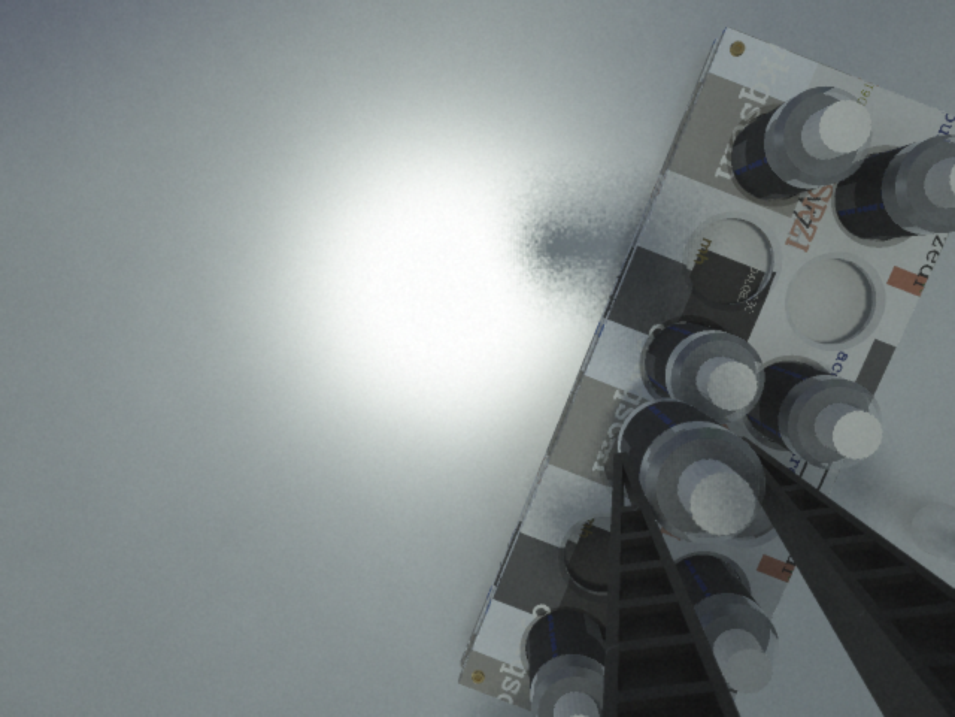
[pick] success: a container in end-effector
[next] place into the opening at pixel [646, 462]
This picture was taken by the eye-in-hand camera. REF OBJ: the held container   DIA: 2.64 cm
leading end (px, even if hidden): (663, 443)
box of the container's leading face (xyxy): [624, 404, 703, 482]
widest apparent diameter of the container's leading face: 80 px
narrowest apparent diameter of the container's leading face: 77 px
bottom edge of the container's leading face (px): (662, 482)
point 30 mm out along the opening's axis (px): (664, 488)
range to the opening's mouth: 26.3 cm
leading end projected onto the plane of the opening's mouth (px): (640, 417)
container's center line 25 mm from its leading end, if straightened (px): (684, 465)
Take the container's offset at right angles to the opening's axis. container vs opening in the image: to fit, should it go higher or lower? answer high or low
low
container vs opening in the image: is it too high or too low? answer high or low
high
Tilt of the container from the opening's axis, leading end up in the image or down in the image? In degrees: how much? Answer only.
1.2 degrees down
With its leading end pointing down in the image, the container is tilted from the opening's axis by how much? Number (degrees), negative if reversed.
1.2
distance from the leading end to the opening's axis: 15.5 mm
